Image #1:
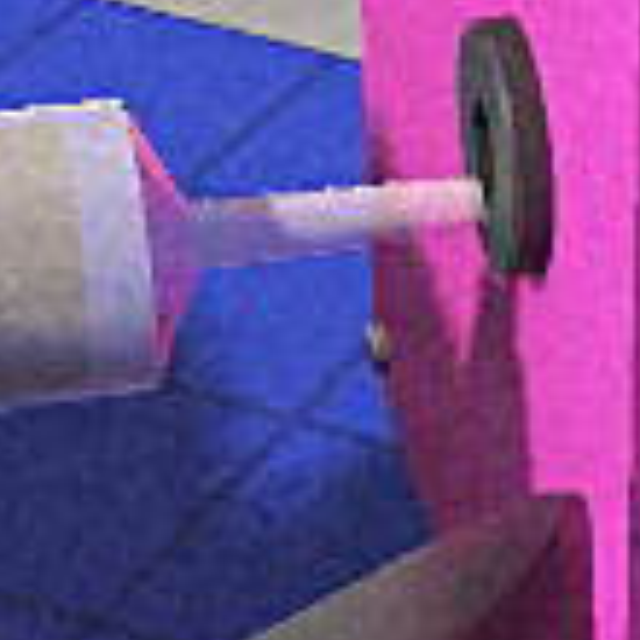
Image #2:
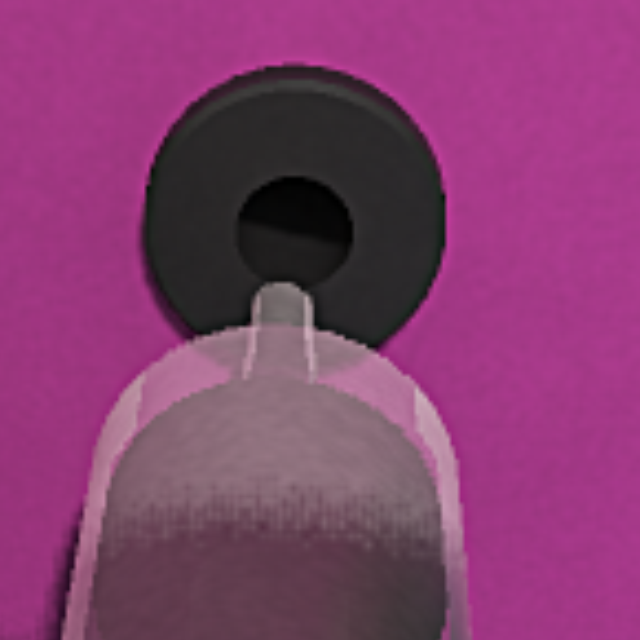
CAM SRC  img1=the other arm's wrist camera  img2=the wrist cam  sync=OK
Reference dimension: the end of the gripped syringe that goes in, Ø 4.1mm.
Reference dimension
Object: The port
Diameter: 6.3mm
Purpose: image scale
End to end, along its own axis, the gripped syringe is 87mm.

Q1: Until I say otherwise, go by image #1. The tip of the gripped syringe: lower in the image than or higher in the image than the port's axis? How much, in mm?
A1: lower, 3.2 mm
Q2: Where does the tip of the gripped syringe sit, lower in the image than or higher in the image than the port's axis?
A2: lower
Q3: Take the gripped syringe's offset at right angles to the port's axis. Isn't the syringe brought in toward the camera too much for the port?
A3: No
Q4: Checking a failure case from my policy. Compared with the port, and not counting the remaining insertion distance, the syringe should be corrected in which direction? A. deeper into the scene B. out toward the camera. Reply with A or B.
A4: B
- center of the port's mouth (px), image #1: (483, 149)
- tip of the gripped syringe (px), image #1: (478, 202)
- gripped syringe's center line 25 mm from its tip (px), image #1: (55, 254)
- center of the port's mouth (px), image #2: (294, 233)
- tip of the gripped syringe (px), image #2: (282, 310)
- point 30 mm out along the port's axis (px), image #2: (284, 515)
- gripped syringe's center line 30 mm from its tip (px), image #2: (269, 603)
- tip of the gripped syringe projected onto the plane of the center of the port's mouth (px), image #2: (282, 309)
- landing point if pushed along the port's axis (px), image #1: (481, 202)
